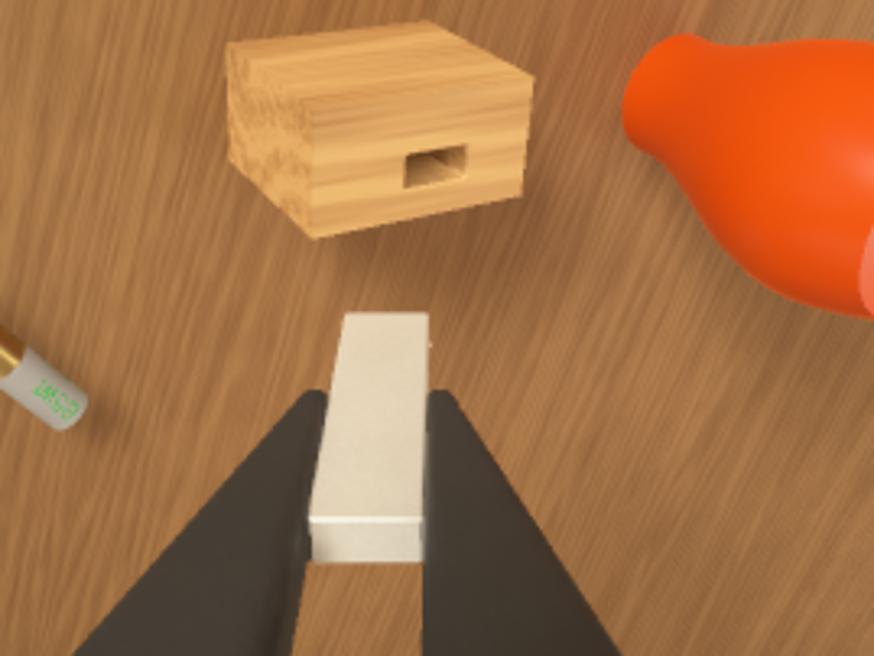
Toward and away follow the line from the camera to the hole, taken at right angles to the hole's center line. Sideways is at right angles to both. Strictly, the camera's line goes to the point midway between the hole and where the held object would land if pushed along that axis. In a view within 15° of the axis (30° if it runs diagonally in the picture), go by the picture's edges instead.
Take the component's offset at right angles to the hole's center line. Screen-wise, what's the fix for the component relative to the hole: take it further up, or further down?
Take it further up on the screen.

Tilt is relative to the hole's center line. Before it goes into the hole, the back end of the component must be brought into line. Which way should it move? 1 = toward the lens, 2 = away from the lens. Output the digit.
2

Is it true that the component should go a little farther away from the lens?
Yes

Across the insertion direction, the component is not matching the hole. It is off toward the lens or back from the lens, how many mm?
Toward the lens, 16.5 mm.
